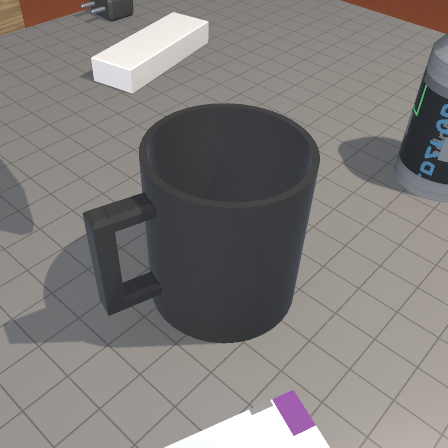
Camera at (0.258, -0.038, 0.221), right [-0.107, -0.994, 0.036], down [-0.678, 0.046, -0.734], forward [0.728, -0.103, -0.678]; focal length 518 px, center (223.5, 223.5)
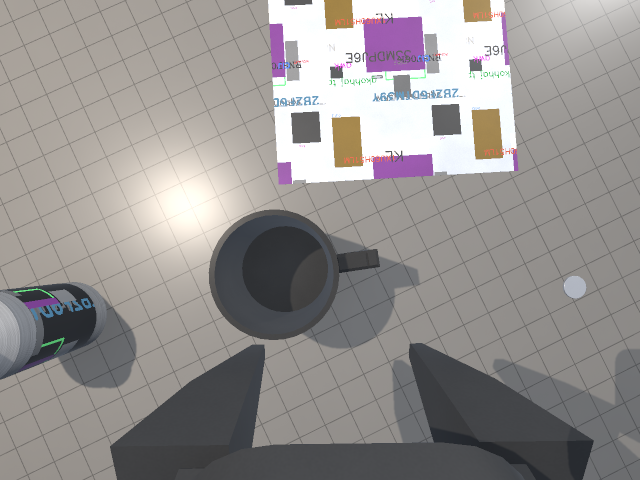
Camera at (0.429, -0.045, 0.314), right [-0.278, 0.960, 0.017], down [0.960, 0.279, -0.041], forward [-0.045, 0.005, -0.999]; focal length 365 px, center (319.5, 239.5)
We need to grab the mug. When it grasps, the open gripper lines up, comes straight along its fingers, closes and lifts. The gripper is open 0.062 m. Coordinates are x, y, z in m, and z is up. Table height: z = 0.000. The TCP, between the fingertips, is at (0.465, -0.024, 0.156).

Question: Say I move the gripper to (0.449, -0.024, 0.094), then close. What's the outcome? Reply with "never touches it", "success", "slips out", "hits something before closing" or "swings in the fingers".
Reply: never touches it

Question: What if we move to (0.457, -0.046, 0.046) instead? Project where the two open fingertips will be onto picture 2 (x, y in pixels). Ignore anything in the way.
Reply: (259, 292) and (344, 292)

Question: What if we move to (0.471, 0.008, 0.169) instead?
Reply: (334, 396) and (491, 395)

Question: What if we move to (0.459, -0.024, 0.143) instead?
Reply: (271, 331) and (405, 330)
